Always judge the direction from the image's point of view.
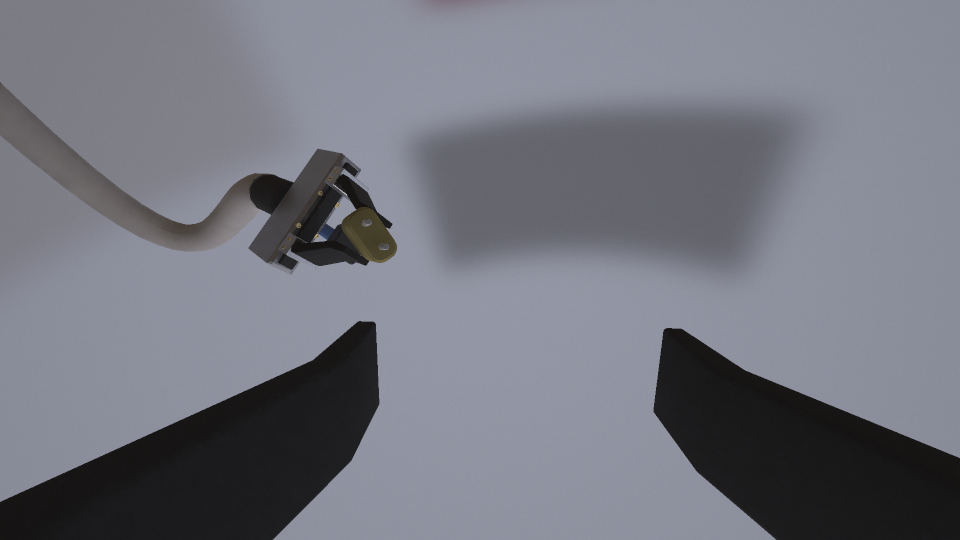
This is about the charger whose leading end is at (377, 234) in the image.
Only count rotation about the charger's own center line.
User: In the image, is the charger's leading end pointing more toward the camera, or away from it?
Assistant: Toward
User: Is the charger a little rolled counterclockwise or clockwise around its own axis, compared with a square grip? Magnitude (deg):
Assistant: Clockwise, 23 deg
